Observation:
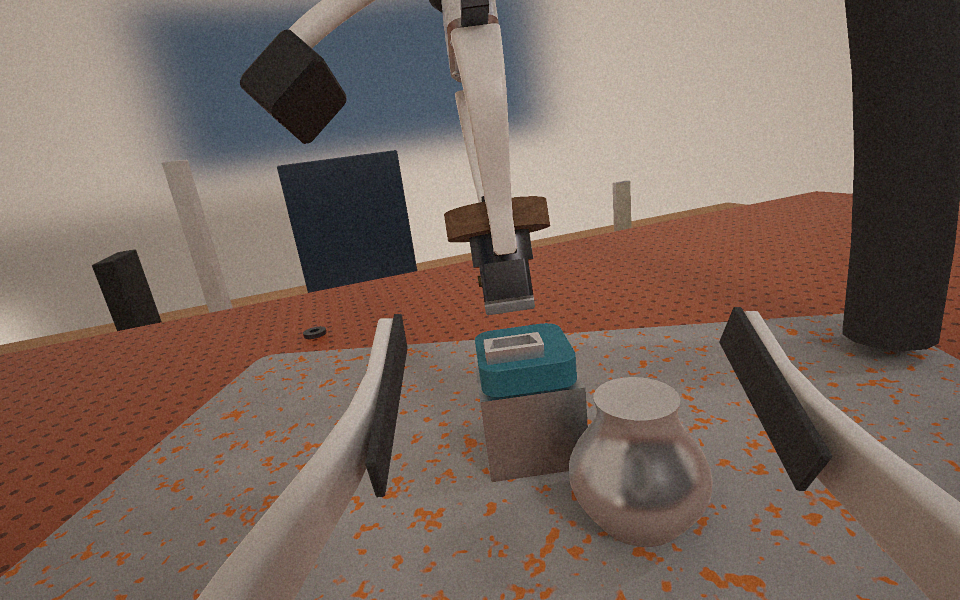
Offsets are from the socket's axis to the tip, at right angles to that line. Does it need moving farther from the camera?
Yes.
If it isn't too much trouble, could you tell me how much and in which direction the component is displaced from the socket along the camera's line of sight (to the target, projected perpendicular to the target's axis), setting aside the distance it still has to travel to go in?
12 mm toward the camera
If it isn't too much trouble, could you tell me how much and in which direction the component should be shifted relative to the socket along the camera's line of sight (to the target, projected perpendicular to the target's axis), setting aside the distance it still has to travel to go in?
12 mm away from the camera
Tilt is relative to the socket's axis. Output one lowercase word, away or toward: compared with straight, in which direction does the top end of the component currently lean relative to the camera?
away
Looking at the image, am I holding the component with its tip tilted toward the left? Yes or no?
No
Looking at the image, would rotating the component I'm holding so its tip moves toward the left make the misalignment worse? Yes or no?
No
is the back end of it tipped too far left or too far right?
left
